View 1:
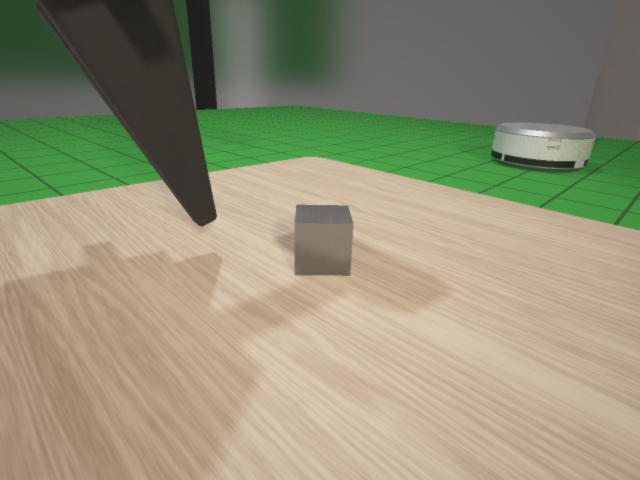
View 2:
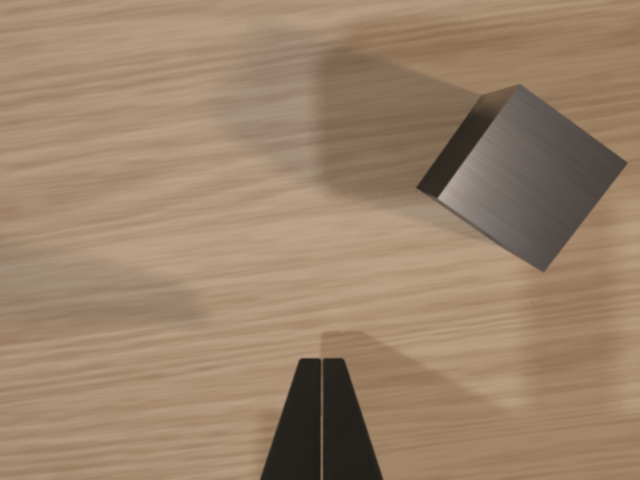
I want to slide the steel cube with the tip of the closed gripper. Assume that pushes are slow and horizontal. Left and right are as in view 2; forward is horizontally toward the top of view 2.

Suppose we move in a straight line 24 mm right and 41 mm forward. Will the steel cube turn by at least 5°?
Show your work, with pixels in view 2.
The push goes from (321, 371) to (452, 157).
In view 2, it goes mostly up.
The center of mass is at (510, 176). Projected to the push's height, it's at (517, 178).
The push's line passes left of the center of mass.
Pushing up, left of the center of mass, turns it clockwise.
Answer: Yes
